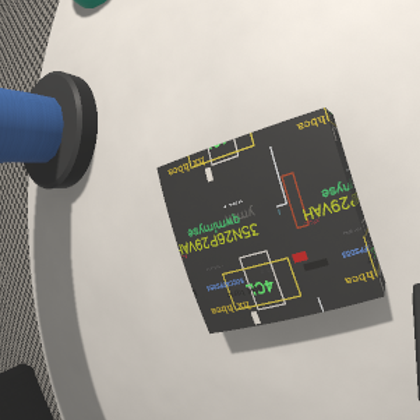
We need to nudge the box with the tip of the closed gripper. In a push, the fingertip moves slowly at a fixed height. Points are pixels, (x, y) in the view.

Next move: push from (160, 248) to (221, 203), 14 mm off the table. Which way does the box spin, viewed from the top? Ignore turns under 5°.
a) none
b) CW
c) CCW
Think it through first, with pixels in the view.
In the view, it goes mostly right.
The center of mass is at (266, 227).
The push's line passes above the center of mass.
Pushing right, above the center of mass, turns it clockwise.
Answer: b
